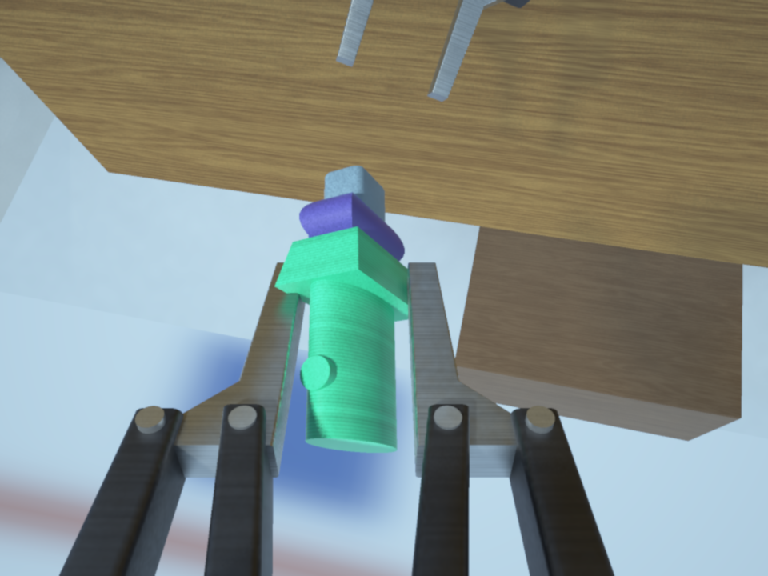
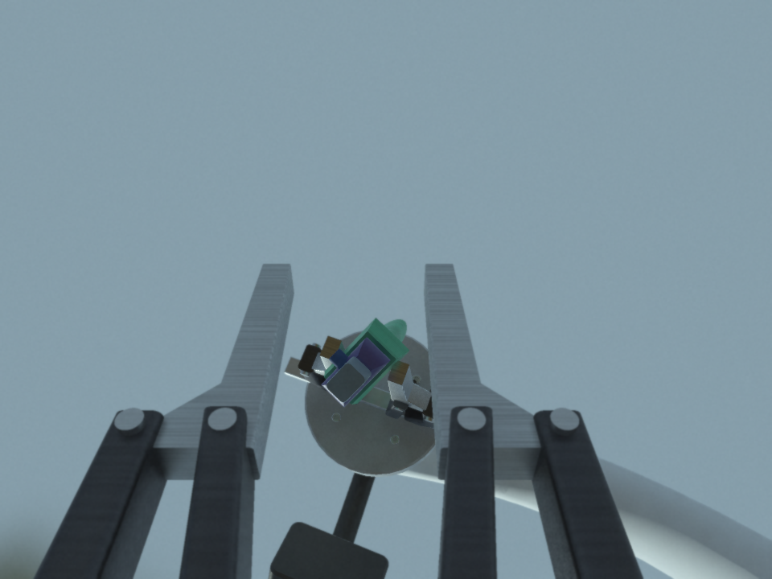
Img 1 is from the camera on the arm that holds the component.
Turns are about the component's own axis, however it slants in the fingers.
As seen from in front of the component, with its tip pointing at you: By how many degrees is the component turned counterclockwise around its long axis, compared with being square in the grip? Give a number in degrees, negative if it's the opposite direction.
-25.8

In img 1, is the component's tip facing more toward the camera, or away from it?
away

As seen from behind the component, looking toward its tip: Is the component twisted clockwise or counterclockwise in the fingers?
counterclockwise
